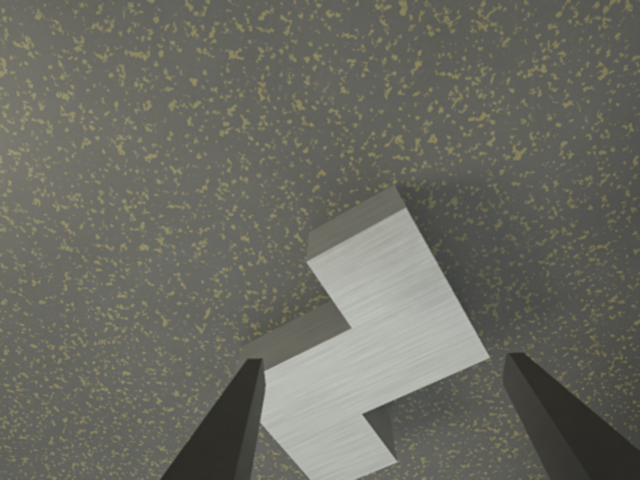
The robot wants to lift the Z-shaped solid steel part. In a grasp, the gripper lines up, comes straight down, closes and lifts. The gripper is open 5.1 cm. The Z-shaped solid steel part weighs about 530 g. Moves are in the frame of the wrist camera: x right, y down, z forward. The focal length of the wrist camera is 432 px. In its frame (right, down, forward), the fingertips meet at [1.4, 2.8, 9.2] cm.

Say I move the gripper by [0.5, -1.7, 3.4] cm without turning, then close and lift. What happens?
It swings in the fingers, since they grip too far from its center of mass.

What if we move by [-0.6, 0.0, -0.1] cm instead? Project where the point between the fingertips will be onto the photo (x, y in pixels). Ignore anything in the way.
[354, 370]

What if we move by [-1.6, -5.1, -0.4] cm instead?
[310, 127]

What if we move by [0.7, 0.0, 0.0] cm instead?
[415, 368]

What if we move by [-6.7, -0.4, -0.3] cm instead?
[59, 355]

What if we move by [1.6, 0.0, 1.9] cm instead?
[435, 346]
